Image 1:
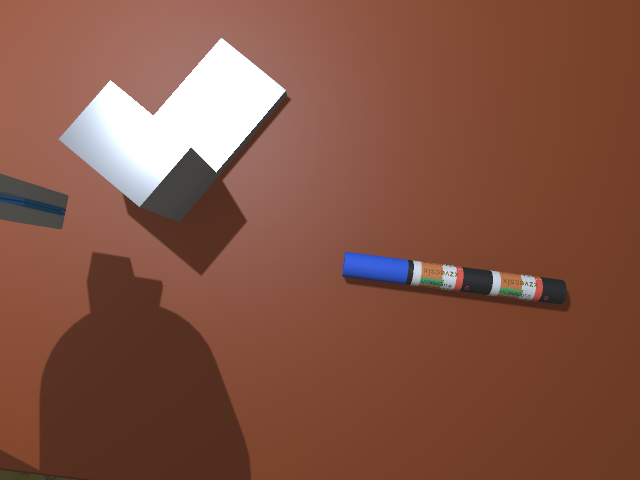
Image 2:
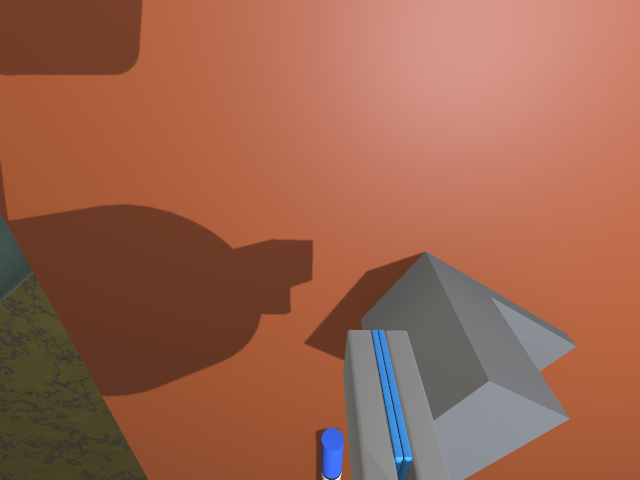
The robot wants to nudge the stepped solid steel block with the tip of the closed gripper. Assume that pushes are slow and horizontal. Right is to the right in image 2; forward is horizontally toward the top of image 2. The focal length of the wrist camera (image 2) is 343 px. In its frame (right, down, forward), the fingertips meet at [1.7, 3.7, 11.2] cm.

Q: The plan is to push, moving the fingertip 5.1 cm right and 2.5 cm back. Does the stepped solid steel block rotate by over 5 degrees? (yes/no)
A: yes

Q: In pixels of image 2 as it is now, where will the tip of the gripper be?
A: [507, 397]

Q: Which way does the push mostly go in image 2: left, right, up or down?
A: right

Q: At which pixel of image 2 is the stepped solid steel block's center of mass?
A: [452, 354]
